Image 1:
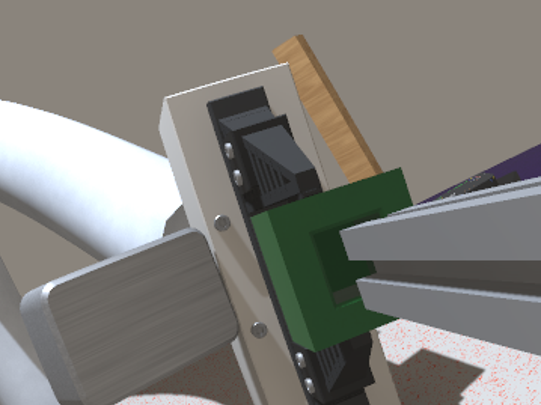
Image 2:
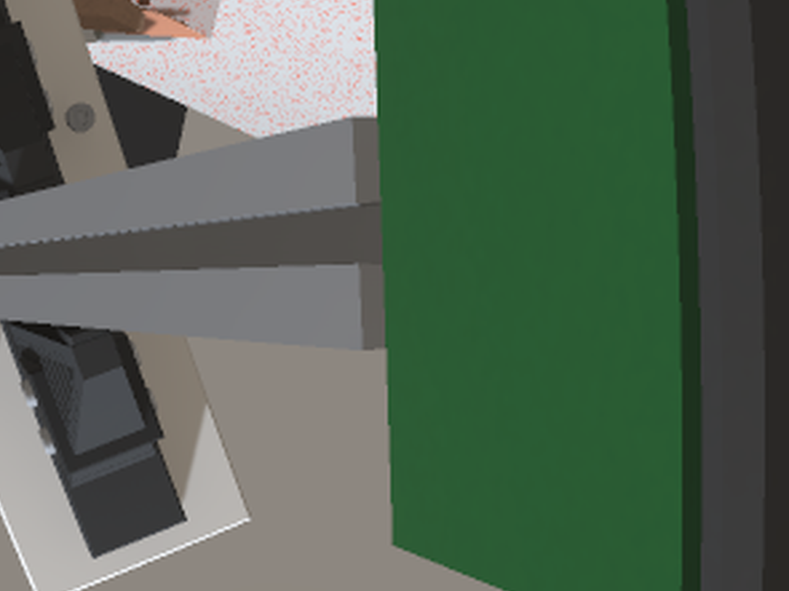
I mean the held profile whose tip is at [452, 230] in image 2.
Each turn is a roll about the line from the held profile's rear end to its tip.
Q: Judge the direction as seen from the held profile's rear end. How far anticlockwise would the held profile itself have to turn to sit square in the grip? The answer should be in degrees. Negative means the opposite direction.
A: -18

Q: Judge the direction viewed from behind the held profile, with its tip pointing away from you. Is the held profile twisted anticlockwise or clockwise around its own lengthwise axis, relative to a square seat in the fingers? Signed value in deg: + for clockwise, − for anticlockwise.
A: -18

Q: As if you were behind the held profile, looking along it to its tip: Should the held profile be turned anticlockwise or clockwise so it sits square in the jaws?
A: Clockwise

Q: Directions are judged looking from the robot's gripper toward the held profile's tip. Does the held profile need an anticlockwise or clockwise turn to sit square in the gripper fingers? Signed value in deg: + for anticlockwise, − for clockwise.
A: -18
